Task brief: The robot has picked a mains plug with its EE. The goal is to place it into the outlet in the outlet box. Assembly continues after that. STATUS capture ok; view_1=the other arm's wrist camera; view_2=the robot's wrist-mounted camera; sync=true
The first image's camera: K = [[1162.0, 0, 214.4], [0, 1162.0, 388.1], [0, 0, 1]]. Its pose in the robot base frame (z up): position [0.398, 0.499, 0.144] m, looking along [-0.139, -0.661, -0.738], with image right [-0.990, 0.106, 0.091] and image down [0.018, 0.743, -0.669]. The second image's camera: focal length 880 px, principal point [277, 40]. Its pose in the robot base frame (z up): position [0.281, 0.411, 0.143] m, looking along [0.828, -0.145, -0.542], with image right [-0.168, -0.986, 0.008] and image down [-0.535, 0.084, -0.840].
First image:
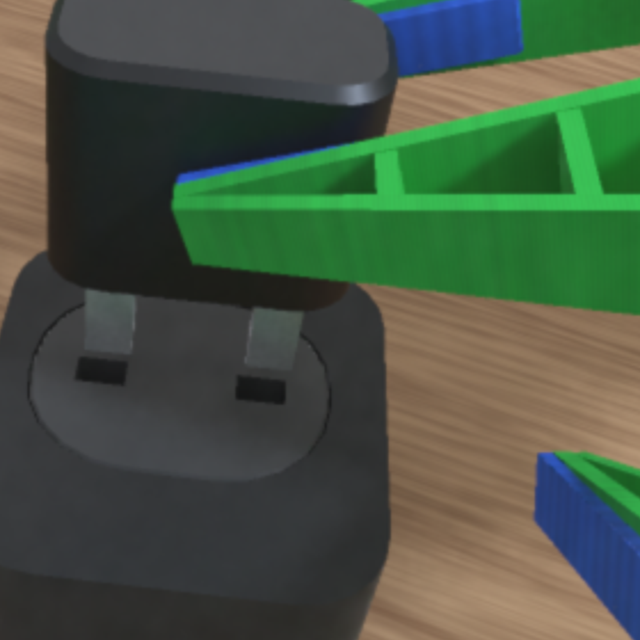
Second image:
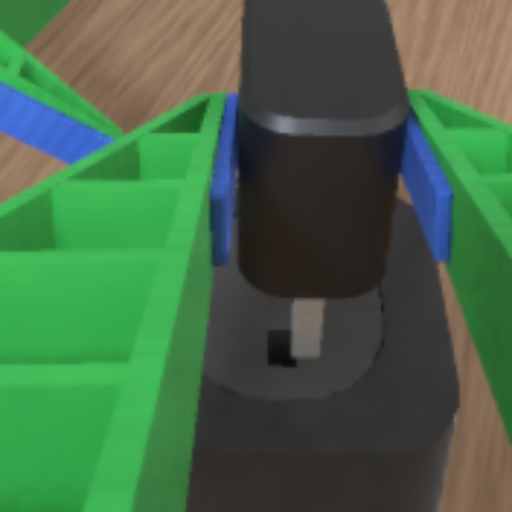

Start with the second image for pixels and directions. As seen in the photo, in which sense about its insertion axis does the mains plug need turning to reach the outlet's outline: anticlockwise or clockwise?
clockwise
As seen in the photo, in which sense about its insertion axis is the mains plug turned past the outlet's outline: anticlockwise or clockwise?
anticlockwise
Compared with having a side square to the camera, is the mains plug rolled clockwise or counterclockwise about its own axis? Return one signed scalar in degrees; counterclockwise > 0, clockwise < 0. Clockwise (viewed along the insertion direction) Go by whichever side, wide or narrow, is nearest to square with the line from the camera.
+5
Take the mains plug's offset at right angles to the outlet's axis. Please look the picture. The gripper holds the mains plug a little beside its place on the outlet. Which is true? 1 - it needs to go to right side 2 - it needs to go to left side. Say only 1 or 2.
2
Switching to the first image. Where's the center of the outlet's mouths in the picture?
[181, 380]
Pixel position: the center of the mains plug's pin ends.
[189, 352]
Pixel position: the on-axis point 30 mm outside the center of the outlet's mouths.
[199, 209]
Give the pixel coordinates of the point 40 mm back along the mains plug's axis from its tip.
[217, 101]
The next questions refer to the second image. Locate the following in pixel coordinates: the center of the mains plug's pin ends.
[302, 287]
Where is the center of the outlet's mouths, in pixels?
[282, 293]
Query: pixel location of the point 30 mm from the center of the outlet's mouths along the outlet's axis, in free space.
[285, 157]
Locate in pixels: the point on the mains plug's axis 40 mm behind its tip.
[316, 94]
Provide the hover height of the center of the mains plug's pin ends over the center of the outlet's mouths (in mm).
2.3 mm
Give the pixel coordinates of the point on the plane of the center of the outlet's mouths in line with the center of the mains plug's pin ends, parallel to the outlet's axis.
[302, 296]
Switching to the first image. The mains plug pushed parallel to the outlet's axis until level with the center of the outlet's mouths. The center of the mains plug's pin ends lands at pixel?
[188, 363]
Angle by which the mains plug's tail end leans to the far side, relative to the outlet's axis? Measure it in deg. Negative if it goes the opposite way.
+1
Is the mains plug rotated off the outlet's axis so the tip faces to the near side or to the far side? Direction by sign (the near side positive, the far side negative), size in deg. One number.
+1
